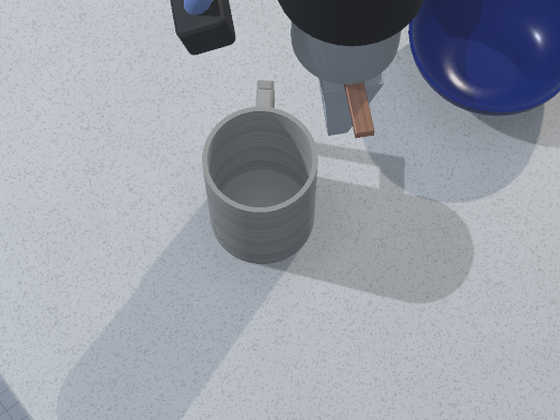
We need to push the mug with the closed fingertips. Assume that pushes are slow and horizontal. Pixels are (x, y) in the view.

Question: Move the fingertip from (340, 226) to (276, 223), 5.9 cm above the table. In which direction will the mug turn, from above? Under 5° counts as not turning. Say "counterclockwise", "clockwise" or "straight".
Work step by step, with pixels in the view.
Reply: In the view, it goes mostly left.
The center of mass is at (261, 183). Projected to the push's height, it's at (261, 176).
The push's line passes below the center of mass.
Pushing left, below the center of mass, turns it clockwise.
Answer: clockwise
